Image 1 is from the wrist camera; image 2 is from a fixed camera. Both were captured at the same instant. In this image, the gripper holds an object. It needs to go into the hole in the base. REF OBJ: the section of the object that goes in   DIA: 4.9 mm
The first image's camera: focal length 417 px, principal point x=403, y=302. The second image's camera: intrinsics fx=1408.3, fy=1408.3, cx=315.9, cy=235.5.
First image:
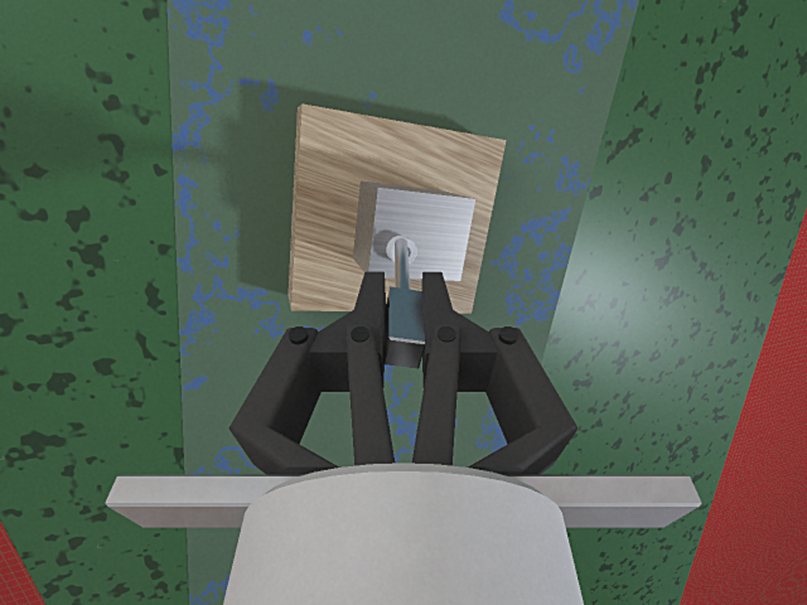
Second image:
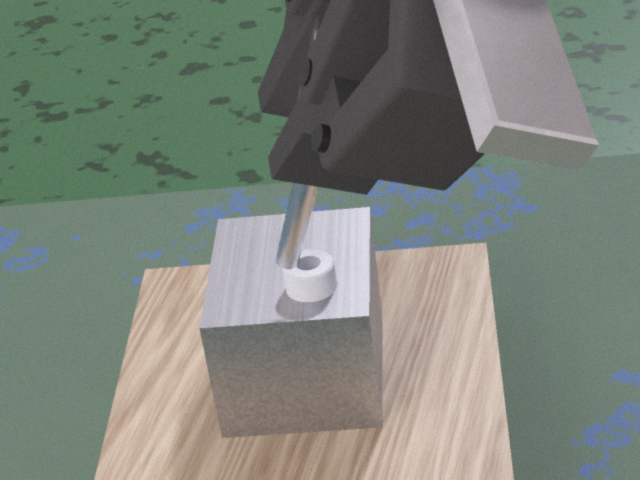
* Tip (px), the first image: x=401, y=243
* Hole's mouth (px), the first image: x=404, y=252
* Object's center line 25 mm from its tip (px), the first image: x=402, y=281
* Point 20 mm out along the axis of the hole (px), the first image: x=422, y=266
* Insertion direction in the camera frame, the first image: [-0.31, -0.34, 0.89]
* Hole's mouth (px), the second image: x=308, y=263
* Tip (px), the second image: x=286, y=260
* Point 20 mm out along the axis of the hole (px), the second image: x=295, y=179
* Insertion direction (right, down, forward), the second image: [0.12, 0.83, 0.54]
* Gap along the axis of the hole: 3 mm
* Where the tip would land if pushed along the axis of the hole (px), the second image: x=288, y=272
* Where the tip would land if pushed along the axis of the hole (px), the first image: x=398, y=242
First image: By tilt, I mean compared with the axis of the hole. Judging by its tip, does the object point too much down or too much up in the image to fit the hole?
up
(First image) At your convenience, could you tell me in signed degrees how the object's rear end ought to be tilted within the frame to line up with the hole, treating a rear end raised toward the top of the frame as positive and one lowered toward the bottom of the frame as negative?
+15.0°
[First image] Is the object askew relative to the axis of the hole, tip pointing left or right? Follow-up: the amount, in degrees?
Right, 16.5°
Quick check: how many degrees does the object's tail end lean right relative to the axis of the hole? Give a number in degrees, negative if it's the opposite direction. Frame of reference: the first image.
-16.5
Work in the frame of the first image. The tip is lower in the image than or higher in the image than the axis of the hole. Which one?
Higher
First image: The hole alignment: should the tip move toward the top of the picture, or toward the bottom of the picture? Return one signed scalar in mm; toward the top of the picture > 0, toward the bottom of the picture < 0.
-4
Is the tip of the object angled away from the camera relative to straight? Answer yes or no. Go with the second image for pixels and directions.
yes
